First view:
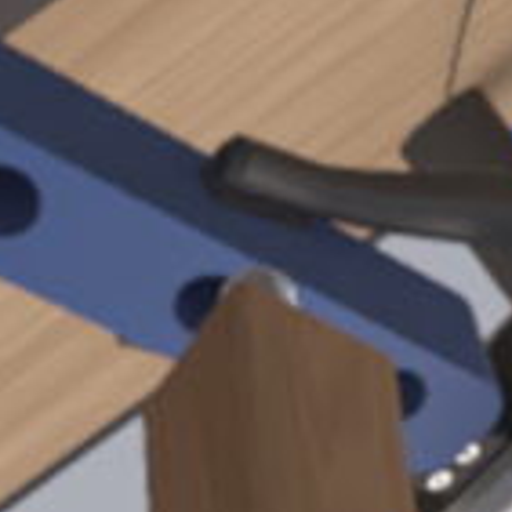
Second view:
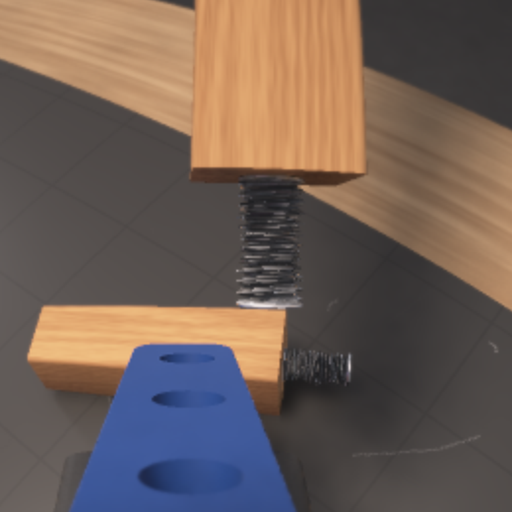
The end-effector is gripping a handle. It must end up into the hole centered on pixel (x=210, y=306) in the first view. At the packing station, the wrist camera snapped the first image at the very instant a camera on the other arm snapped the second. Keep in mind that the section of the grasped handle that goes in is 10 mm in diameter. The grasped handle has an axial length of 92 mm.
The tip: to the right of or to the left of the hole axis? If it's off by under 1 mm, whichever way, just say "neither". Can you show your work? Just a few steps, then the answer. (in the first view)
Tip at (256, 297), hole at (210, 306)
Gap along the axis ≈ 13.8 mm
Pushed straight in, it lands at (249, 239)
Its miss has a component of 45.5 px to the right
Scale that way ≈ 7.03 px/mm
Offset = 45.5 / 7.03 = 6.5 mm
Answer: right
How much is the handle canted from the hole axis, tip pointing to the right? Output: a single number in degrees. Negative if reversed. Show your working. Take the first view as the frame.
Tip at (256, 297)
30 mm back along its center line: (270, 444)
If it were straight, that would be at (274, 446)
The difference has a component of 3.8 px to the left
At about 8.53 px/mm, that's 3.8 / 8.53 = 0.4 mm
Its back end leans asin(0.4 / 30) = 1° that way, so its tip points to the right
Answer: 1
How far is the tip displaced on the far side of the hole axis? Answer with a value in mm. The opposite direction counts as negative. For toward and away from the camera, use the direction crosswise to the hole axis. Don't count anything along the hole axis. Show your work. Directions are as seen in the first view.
The first view: tip at (256, 297), hole at (210, 306)
The second view: tip at (269, 306), hole at (188, 398)
Let g be the gap along the axis, d the offset away from the first view's camera, and s the offset to the right in the first view
s ≈ 6.5 mm
In the first view it looks -0.5 mm out along the axis: 0.57 g + 0.82 d - 0.02 s = -0.5
In the second view it looks 13.7 mm out along the axis: 0.97 g - 0.15 d - 0.18 s = 13.7
Solving: g = 13.8 mm, d = -10.0 mm
Answer: -10.0
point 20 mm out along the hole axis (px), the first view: (217, 392)
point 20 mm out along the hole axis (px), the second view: (188, 263)
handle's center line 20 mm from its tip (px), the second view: (271, 171)
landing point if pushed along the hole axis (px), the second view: (267, 397)
